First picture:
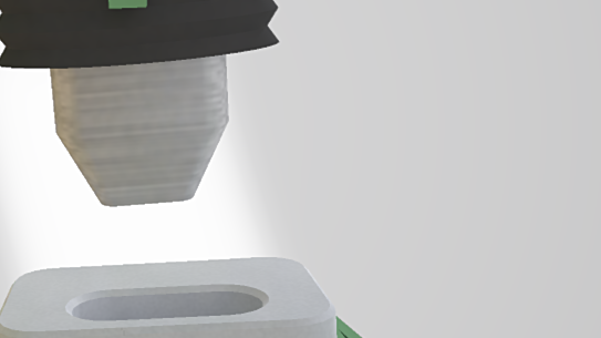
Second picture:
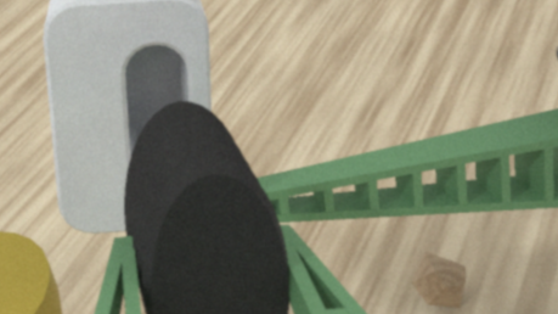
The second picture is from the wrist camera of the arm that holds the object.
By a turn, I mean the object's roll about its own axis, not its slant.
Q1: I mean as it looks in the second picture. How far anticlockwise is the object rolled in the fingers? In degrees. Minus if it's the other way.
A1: +2.7
